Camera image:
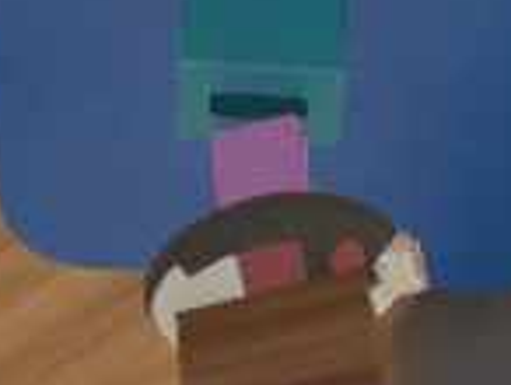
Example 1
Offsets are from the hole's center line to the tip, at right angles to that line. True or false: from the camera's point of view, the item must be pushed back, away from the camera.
False

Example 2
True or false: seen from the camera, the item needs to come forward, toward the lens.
True

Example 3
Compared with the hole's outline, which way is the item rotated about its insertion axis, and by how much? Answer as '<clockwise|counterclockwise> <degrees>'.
counterclockwise 17

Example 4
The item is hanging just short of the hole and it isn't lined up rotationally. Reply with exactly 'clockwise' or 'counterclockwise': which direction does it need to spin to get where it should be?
clockwise

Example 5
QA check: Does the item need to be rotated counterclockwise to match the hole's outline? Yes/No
No

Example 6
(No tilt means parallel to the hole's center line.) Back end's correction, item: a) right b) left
b
